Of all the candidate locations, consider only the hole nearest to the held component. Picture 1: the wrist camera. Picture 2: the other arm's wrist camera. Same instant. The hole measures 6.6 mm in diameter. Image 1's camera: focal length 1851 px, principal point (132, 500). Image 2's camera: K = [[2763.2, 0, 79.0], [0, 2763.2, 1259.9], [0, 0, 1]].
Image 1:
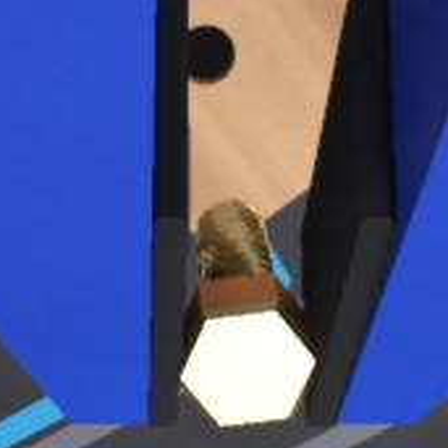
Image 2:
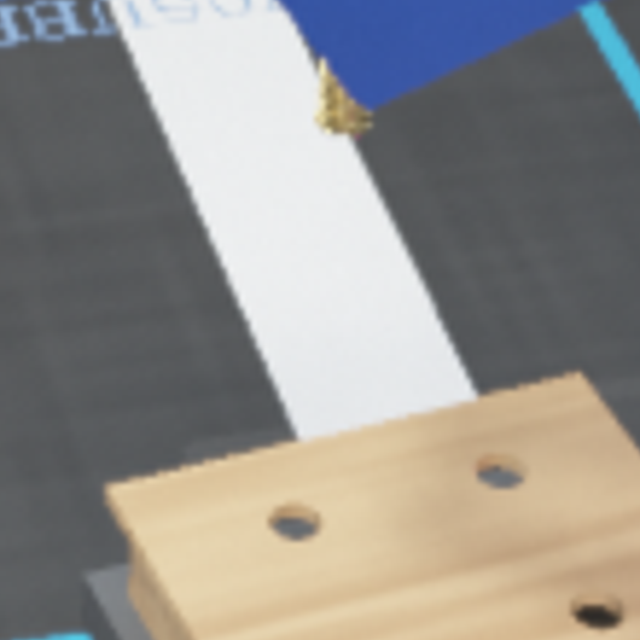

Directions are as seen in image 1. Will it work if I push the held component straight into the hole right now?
Yes. It's lined up and straight, so guide it straight in.
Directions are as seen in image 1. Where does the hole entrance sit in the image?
(205, 55)
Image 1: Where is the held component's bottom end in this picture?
(230, 232)
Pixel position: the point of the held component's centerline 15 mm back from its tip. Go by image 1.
(239, 303)
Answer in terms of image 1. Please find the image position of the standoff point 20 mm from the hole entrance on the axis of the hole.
(212, 110)
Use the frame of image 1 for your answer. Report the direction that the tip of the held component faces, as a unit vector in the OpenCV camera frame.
[0.00, -0.49, 0.87]
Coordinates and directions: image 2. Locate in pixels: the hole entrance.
(295, 522)
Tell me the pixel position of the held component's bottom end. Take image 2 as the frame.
(341, 122)
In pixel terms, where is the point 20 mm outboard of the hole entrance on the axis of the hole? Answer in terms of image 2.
(311, 386)
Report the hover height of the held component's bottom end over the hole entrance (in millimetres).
53.9
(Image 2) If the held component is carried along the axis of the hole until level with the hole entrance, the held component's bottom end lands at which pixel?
(295, 523)
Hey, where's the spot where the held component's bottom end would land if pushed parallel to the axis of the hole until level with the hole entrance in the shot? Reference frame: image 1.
(207, 54)
